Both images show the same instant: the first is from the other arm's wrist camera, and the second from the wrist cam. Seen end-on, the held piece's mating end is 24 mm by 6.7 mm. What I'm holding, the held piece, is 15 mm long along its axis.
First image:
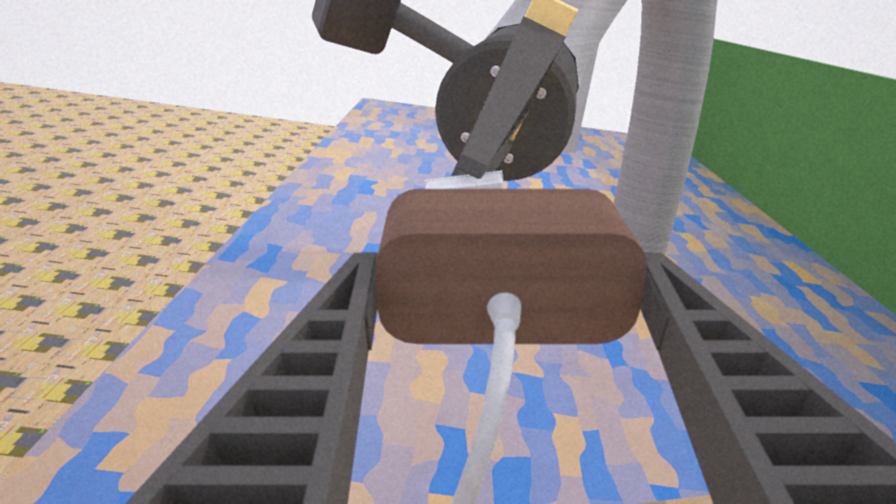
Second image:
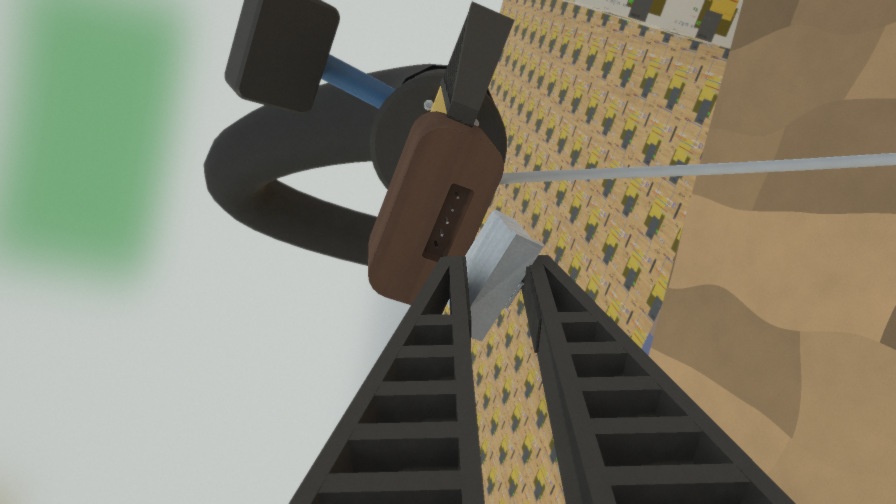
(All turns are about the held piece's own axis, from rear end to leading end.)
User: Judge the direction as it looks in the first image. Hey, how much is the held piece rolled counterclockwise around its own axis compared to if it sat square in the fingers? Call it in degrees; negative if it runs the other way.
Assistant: +31
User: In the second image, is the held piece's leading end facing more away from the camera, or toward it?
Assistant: Away
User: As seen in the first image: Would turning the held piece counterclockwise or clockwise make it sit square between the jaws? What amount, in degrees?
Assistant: 31° clockwise
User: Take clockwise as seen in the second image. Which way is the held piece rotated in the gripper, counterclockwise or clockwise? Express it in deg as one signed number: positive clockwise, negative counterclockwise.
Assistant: +31
